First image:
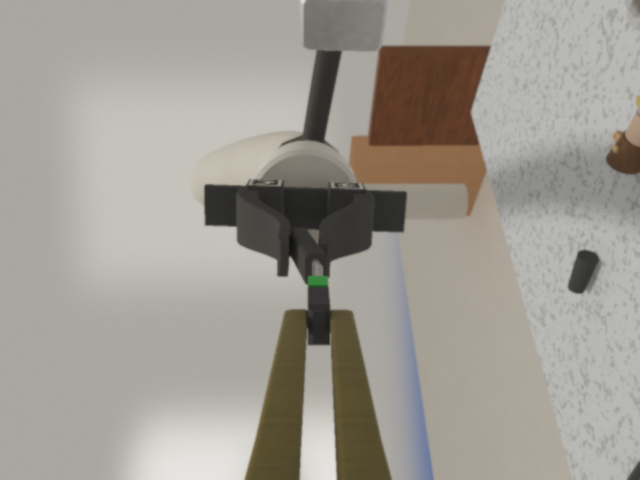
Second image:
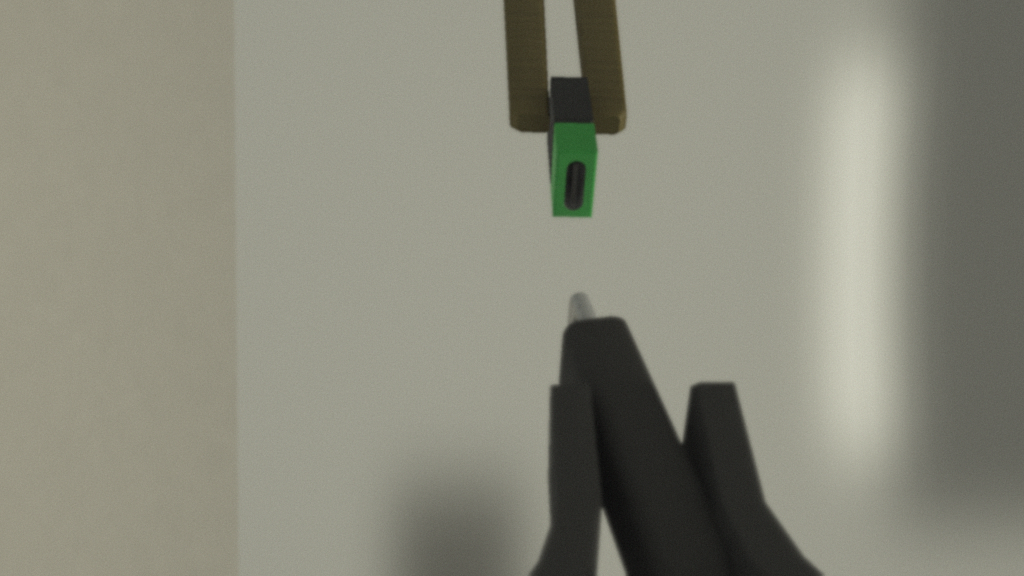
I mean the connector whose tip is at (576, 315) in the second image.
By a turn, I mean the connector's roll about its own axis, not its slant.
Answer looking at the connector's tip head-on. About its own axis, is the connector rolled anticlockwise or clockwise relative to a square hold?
anticlockwise
